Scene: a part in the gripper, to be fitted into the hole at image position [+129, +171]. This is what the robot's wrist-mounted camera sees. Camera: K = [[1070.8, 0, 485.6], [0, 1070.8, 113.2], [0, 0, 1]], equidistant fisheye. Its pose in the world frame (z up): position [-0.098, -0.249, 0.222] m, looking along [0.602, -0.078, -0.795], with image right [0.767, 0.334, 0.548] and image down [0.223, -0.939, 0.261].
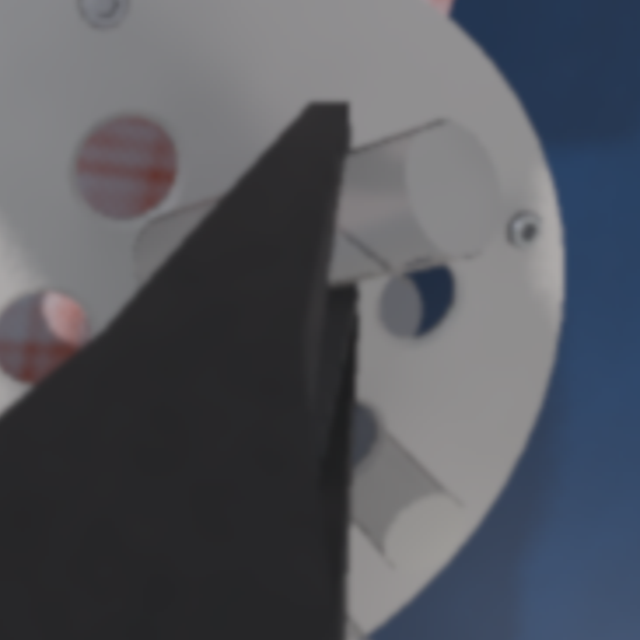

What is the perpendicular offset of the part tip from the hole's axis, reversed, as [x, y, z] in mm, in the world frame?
[-6.2, 8.8, 0.0]
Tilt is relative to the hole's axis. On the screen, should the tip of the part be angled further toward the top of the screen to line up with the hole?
Yes
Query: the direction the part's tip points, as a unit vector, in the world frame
[-0.16, -0.54, -0.83]
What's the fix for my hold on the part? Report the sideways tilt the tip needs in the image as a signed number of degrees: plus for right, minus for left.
21°
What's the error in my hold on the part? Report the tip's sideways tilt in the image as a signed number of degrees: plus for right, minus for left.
-21°
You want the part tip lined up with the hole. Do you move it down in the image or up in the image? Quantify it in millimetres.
10.5 mm up
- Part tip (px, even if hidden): [175, 265]
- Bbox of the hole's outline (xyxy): [77, 118, 180, 222]
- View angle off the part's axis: 34°
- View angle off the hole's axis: 24°
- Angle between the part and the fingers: 60°
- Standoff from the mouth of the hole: 10.1 mm
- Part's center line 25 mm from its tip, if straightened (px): [243, 350]
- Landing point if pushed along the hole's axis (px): [153, 238]
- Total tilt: 34°
